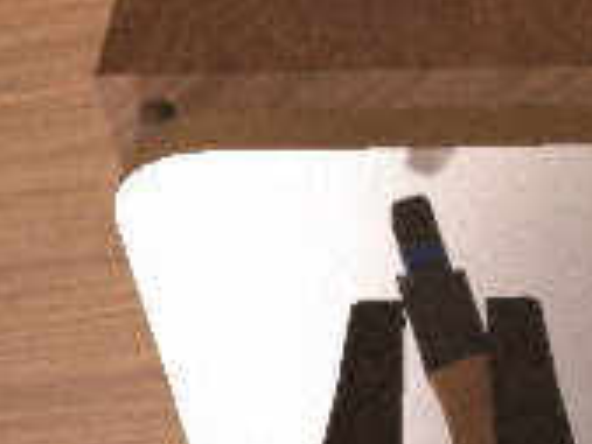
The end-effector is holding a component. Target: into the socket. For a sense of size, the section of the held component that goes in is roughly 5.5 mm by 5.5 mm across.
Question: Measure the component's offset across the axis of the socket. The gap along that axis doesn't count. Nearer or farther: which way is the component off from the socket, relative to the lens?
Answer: Nearer
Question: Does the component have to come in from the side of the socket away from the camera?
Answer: No
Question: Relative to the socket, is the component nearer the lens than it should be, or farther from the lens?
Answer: Nearer
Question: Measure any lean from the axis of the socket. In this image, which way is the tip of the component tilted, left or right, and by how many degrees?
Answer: Left, 18 degrees
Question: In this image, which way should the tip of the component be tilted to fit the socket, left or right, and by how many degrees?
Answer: Right, 18 degrees
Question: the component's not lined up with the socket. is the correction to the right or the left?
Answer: to the right
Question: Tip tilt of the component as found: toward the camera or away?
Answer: As found, the tip is tilted 11° toward the camera.
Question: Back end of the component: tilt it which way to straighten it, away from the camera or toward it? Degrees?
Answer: Toward the camera, 11°
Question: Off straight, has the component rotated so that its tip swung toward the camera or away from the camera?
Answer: Toward the camera
